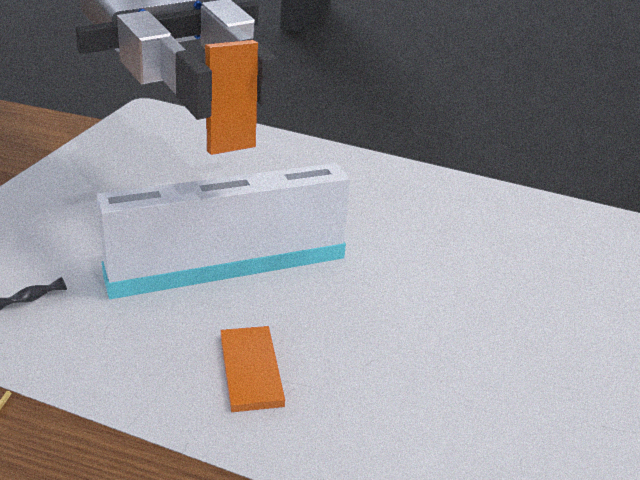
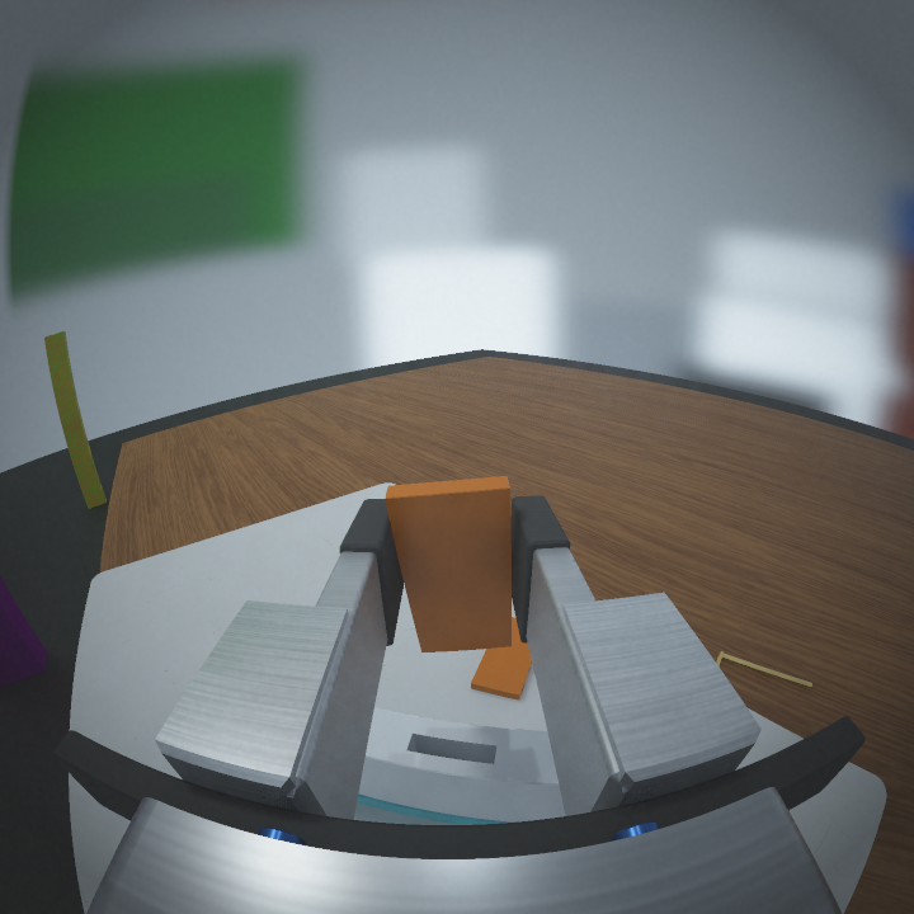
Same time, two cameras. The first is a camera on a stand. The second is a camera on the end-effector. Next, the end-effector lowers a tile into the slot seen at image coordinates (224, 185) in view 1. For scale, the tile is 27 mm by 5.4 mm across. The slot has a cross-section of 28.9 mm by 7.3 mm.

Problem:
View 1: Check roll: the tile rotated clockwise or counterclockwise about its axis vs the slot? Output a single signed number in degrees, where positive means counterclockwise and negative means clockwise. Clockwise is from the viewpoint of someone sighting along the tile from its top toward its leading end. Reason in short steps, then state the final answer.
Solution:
Across its leading end, its midline runs from [208, 153] to [253, 145]
Matched to the slot, that would run from [206, 151] to [255, 147]
So it's rolled about 12° counterclockwise
Answer: 12
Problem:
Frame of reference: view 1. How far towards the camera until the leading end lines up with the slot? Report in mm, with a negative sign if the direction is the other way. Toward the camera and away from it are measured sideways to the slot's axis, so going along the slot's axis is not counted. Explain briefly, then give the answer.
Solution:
View 1: leading end at [231, 149], slot at [224, 185]
View 2: leading end at [466, 643], slot at [451, 749]
Let g be the gap along the axis, d the offset away from view 1's camera, and s the offset to the right in view 1
s ≈ 3.7 mm
In view 1 it looks 19.3 mm out along the axis: 0.86 g + 0.5 d = 19.3
In view 2 it looks 32.1 mm out along the axis: 0.45 g - 0.75 d + 0.48 s = 32.1
Solving: g = 34.1 mm, d = -20.0 mm
Answer: -20.0
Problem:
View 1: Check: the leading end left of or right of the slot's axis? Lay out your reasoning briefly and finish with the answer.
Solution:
Leading end at [231, 149], slot at [224, 185]
Gap along the axis ≈ 34.0 mm
Pushed straight in, it lands at [231, 203]
Its miss has a component of 6.5 px right
Scale that way ≈ 1.76 px/mm
Offset = 6.5 / 1.76 = 3.7 mm
Answer: right
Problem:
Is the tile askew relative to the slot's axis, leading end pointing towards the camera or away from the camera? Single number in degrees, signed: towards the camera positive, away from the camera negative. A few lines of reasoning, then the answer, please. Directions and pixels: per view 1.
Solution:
If it were straight, the tile would be seen about 62° from end-on
It's seen about 69° from end-on
Its top leans 69 - 62 = 7° away from the camera, so its leading end points towards the camera
Answer: 7
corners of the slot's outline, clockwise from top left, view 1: [199, 185], [246, 179], [250, 185], [202, 191]
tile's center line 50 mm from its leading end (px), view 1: [231, 57]
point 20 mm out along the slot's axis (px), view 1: [224, 154]
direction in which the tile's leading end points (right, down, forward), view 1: [-0.06, 0.88, 0.47]
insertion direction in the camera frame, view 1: [-0.07, 0.83, 0.56]
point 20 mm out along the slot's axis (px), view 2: [448, 720]
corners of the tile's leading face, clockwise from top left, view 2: [422, 639], [509, 633], [511, 646], [421, 653]
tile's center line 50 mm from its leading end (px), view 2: [450, 512]
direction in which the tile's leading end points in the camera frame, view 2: [0.09, 0.88, 0.46]
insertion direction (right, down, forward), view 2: [0.04, 0.93, 0.38]
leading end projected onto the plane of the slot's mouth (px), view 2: [468, 702]
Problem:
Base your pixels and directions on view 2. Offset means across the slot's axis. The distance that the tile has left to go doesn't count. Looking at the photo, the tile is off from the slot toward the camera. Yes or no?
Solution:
No
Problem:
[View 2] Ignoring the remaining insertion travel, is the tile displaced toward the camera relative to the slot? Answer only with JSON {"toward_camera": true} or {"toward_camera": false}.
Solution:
{"toward_camera": false}
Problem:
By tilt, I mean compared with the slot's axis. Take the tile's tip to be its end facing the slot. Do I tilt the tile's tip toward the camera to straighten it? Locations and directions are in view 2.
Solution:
Yes.
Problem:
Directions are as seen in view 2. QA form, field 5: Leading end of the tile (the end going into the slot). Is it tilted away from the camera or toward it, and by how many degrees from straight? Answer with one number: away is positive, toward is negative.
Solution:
5°
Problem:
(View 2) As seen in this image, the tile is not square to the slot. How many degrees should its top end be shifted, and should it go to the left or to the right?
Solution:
3 degrees, to the right
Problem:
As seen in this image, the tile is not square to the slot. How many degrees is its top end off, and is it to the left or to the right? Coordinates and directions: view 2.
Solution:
3 degrees, to the left
